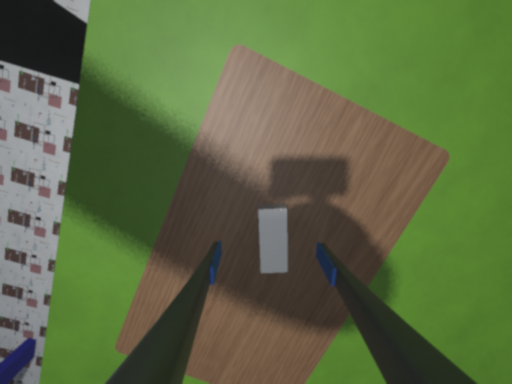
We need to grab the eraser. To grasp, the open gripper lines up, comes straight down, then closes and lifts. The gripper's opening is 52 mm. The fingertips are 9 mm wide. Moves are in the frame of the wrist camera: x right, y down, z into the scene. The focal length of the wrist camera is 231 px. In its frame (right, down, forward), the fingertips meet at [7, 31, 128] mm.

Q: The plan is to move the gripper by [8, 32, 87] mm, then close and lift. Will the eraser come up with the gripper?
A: Yes

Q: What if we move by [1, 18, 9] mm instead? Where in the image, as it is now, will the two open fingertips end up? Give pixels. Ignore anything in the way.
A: [225, 274] and [313, 275]

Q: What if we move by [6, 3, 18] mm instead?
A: [235, 245] and [317, 246]

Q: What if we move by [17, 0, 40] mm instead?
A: [254, 234] and [325, 235]

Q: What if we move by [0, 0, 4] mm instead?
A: [222, 246] and [314, 247]
